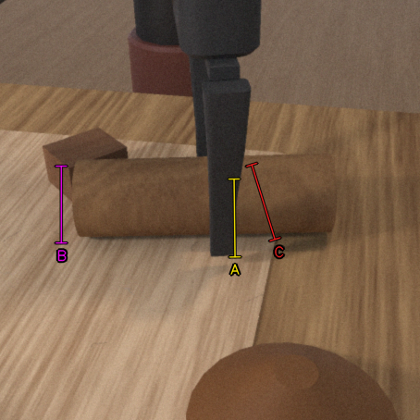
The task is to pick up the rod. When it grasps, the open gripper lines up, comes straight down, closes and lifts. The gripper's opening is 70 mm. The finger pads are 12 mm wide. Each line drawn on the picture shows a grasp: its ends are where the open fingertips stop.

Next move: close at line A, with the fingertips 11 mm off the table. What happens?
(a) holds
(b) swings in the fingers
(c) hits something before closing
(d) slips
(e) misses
a
